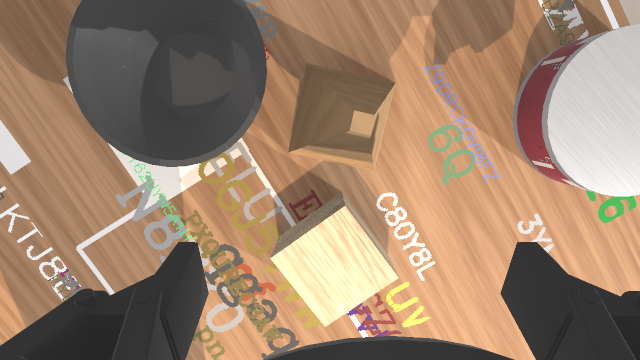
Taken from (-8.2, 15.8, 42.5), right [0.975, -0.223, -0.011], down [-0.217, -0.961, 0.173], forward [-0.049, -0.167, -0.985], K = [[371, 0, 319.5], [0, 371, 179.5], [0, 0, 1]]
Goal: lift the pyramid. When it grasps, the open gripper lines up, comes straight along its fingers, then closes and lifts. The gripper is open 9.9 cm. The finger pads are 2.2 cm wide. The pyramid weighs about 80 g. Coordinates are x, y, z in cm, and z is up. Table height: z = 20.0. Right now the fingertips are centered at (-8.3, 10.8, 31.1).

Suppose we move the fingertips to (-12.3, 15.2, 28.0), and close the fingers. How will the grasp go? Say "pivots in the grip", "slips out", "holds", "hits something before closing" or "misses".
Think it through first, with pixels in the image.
Open fingertips: (99, 153) and (350, 152)
Their height above the table: 8.0 cm
Way in: a finger hits the pyramid at (371, 146).
Answer: hits something before closing

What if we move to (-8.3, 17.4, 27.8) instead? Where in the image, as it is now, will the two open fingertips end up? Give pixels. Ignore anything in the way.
(183, 74) and (442, 73)

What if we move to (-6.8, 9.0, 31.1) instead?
(261, 307) and (560, 308)

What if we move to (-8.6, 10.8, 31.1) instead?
(193, 270) and (497, 271)

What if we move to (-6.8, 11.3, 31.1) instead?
(242, 242) and (551, 242)

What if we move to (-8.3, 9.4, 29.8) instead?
(225, 288) and (495, 288)

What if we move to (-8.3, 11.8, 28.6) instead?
(217, 218) and (472, 217)
